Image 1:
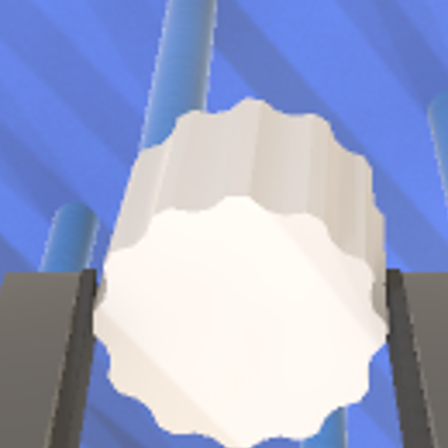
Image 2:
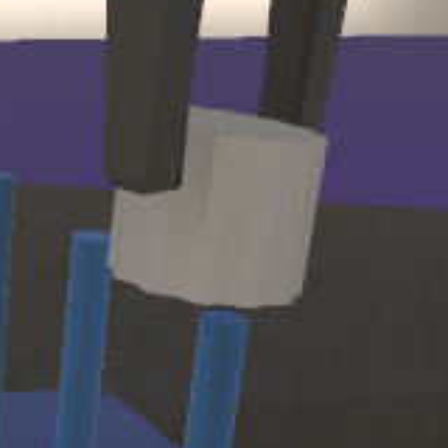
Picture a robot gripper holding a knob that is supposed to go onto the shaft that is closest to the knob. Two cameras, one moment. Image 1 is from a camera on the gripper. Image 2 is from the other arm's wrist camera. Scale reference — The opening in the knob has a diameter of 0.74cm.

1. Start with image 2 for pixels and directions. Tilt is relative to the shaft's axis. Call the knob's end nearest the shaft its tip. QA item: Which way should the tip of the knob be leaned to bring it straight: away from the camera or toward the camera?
The tip should be leaned 2° away from the camera.
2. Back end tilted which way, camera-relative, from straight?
Away from the camera.
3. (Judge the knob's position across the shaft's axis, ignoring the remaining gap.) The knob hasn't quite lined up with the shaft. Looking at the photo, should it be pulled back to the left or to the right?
It should be pulled back to the right.
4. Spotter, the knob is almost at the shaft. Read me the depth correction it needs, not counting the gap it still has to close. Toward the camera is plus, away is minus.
-9.2 mm
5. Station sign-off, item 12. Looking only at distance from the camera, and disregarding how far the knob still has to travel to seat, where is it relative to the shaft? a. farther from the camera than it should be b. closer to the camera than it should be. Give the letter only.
b
